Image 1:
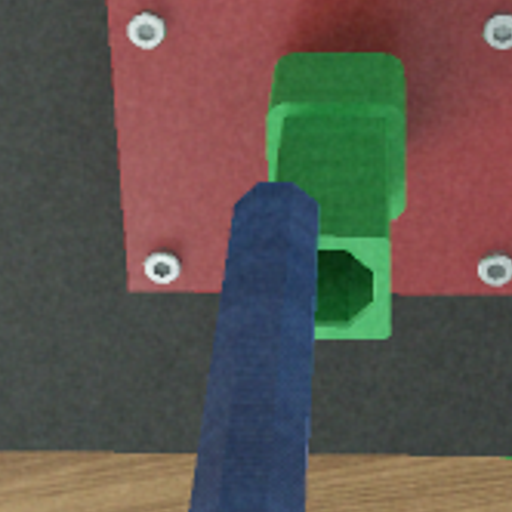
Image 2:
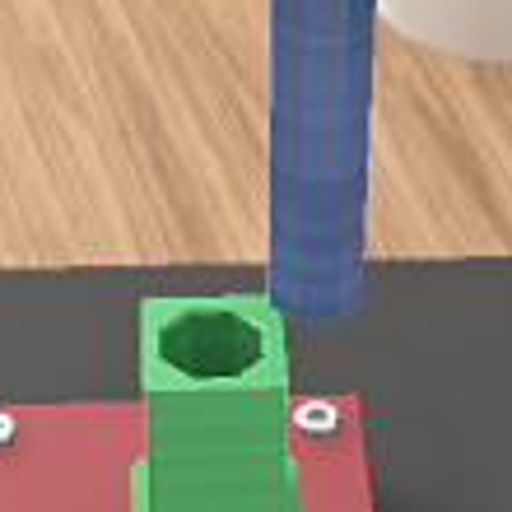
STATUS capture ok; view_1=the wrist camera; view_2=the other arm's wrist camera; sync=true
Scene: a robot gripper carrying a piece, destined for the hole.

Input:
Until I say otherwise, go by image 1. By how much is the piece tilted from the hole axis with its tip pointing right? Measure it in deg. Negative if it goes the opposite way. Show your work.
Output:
Tip at [276, 218]
30 mm back along its center line: [255, 435]
If it were straight, that would be at [249, 435]
The difference has a component of 6.2 px right
At about 11.35 px/mm, that's 6.2 / 11.35 = 0.5 mm
Its back end leans asin(0.5 / 30) = 1° that way, so its tip points left
=> -1
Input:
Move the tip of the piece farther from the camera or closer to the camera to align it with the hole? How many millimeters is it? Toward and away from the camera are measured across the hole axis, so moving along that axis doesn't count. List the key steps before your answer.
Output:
Image 1: tip at [276, 218], hole at [328, 288]
Image 2: tip at [314, 293], hole at [213, 341]
Let g be the gap along the axis, d the offset away from image 1's camera, and s the offset to the right in image 1
s ≈ -6.5 mm
In image 1 it looks -6.8 mm out along the axis: 0.64 g + 0.77 d + 0.02 s = -6.8
In image 2 it looks 10.3 mm across the axis (right is positive): -1.0 d - 0.08 s = 10.3
Solving: g = 1.3 mm, d = -9.8 mm
=> 9.8 mm farther
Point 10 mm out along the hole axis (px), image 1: [324, 353]
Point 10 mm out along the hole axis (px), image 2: [211, 262]
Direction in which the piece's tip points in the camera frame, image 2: [-0.07, 0.70, 0.71]
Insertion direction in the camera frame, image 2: [-0.07, 0.72, 0.69]
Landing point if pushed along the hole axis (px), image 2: [314, 303]
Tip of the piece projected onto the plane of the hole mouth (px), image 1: [277, 210]
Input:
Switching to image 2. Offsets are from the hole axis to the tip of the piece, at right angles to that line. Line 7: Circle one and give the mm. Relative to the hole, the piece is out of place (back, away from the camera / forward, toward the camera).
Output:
Back, away from the camera, 6.1 mm
